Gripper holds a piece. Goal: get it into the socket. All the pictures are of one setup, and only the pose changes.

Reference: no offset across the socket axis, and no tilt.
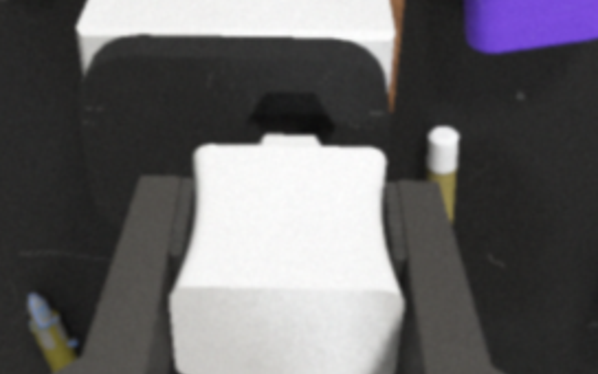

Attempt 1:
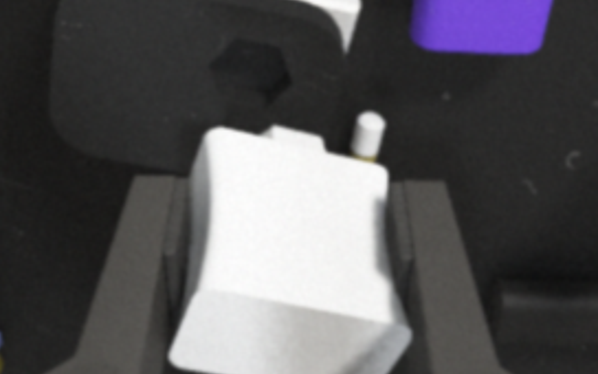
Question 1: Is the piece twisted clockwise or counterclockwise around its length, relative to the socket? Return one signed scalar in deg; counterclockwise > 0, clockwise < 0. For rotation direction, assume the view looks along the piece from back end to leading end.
-5.9
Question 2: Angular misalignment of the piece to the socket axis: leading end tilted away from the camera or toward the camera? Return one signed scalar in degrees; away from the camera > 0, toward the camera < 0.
-6.0
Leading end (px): (283, 161)

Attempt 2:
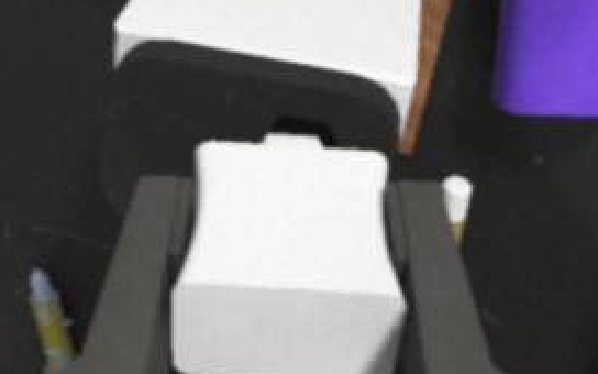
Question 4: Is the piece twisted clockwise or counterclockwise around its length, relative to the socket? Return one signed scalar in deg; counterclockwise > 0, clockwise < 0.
3.5
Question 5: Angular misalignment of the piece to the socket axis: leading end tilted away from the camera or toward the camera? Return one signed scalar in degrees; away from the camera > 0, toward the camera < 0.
-0.3
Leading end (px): (289, 168)

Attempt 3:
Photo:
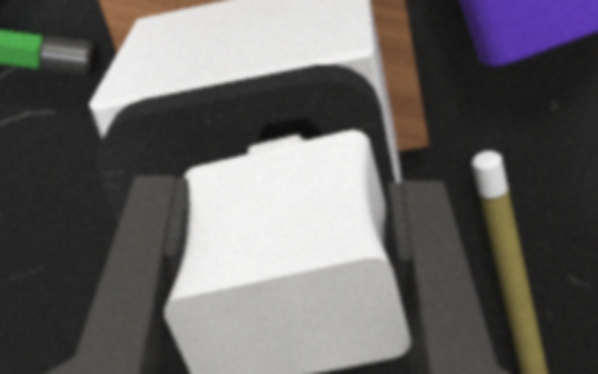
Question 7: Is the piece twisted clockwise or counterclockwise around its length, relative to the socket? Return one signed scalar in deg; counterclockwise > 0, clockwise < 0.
2.0
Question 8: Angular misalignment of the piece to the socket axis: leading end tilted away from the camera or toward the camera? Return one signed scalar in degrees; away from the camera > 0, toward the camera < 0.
-3.6
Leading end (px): (285, 173)

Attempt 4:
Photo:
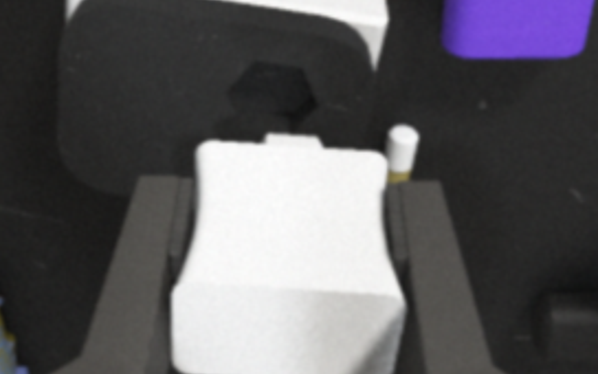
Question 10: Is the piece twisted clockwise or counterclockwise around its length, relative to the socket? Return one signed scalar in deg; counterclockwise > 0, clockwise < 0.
5.4
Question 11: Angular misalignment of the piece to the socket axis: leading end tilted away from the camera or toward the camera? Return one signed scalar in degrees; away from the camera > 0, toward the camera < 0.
0.0
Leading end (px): (289, 168)

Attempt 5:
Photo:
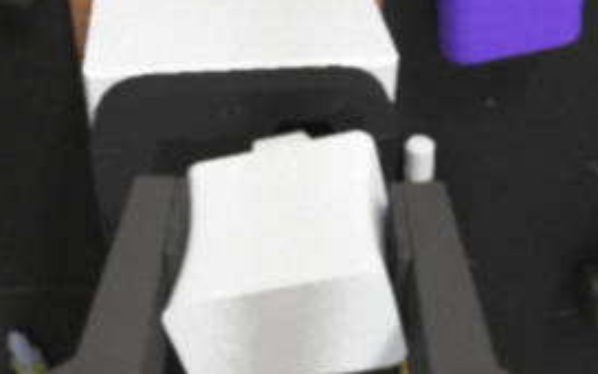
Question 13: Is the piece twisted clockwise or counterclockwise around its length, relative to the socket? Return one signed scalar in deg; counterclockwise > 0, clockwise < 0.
15.2
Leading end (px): (289, 168)
